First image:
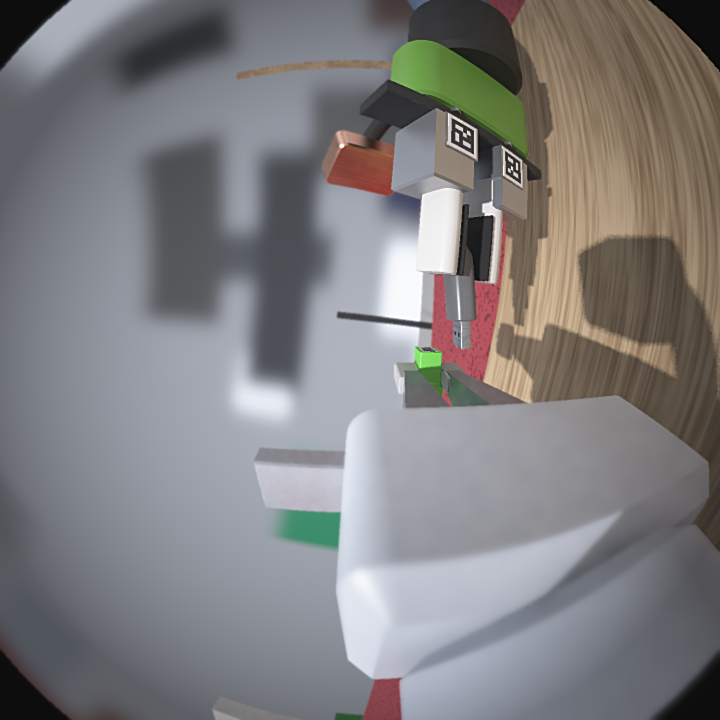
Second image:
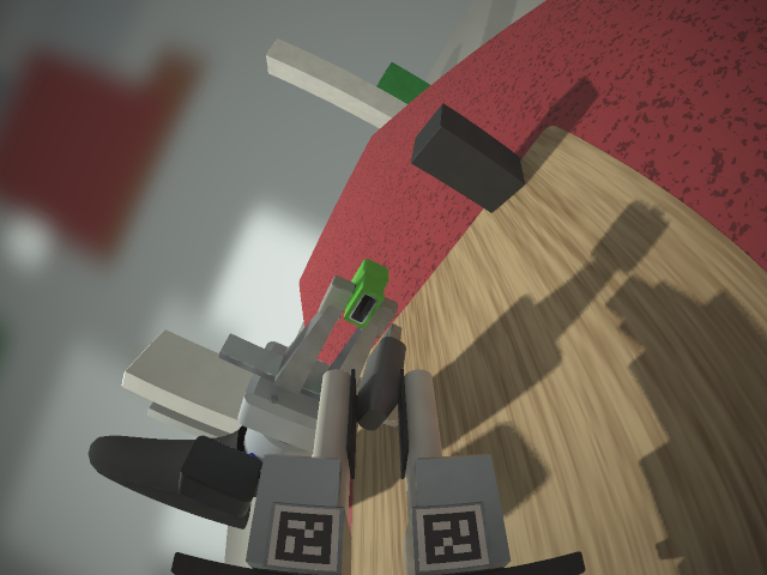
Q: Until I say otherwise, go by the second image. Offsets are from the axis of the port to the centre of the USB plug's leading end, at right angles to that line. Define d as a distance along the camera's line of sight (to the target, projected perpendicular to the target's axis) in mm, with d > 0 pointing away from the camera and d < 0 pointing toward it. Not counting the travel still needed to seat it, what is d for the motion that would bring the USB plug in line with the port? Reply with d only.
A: -10
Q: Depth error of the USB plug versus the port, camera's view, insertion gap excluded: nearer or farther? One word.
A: farther
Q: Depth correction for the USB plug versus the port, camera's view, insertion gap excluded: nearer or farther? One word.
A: nearer
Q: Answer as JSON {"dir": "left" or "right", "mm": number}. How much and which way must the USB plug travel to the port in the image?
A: {"dir": "left", "mm": 12}
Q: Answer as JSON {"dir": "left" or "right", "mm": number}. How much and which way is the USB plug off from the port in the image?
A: {"dir": "right", "mm": 12}
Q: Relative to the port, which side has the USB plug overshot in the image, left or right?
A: Right
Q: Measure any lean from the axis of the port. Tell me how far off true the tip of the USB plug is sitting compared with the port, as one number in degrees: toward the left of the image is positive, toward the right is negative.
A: -6.0°
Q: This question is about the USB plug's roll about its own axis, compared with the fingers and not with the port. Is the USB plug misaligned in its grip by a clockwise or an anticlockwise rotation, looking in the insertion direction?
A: Clockwise
